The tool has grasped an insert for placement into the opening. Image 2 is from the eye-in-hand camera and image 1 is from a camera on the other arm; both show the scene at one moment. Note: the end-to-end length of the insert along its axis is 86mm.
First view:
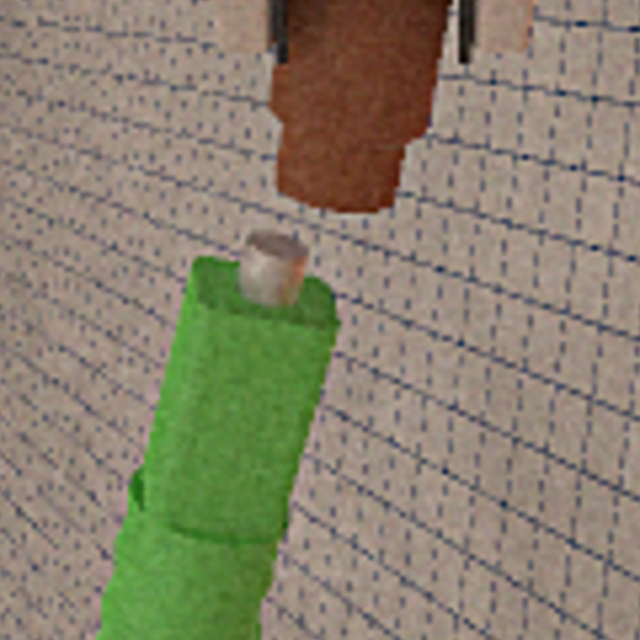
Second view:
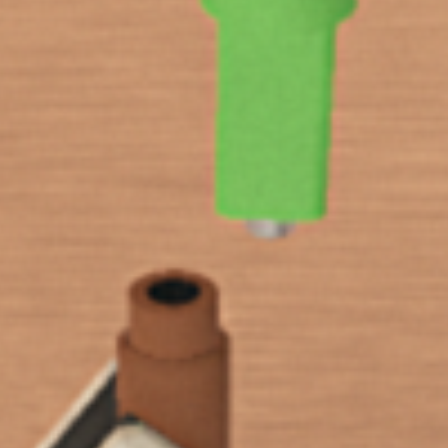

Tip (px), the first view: (278, 245)
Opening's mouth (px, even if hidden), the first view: (335, 189)
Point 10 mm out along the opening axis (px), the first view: (317, 293)
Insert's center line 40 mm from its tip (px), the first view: (184, 598)
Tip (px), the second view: (270, 224)
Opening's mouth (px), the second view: (173, 291)
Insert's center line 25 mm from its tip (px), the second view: (277, 23)
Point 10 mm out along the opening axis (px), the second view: (173, 215)
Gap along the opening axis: 10.4 mm
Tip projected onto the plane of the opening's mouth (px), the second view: (267, 304)
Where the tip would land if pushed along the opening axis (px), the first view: (295, 141)
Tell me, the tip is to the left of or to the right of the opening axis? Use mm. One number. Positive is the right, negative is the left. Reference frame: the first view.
-4.1
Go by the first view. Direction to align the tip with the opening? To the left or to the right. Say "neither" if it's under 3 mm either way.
Right
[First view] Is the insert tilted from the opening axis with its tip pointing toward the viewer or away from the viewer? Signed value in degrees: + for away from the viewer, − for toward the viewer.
0
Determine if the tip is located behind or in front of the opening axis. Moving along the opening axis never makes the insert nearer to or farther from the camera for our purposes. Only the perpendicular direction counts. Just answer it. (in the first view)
Behind
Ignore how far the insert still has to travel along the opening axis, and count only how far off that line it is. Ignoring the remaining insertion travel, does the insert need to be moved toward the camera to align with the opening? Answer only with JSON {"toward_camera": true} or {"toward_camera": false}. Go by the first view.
{"toward_camera": true}
